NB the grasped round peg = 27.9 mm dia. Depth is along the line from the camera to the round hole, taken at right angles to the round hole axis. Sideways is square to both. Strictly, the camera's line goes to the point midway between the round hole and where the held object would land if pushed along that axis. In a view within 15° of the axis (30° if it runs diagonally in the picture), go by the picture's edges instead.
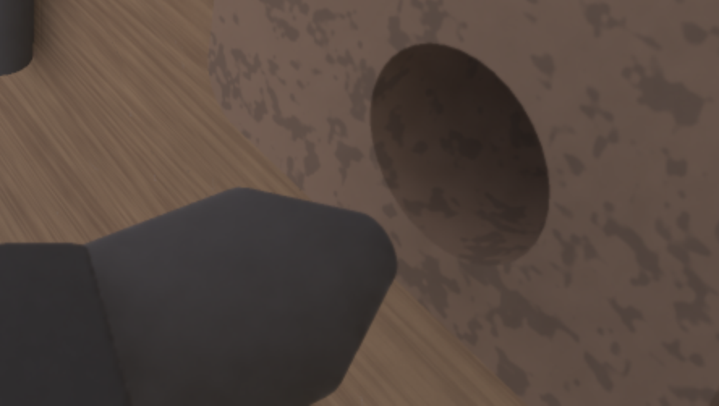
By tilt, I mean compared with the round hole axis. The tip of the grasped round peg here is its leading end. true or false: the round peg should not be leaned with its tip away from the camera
true
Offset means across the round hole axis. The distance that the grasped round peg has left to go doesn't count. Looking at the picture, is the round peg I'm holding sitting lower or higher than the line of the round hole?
lower
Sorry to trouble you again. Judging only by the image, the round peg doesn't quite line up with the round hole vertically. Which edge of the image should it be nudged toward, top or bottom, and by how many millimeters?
Top, 7.5 mm
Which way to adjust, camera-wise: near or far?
Near.
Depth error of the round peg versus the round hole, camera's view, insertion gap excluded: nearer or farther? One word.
farther
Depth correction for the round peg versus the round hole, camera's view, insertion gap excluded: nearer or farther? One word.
nearer
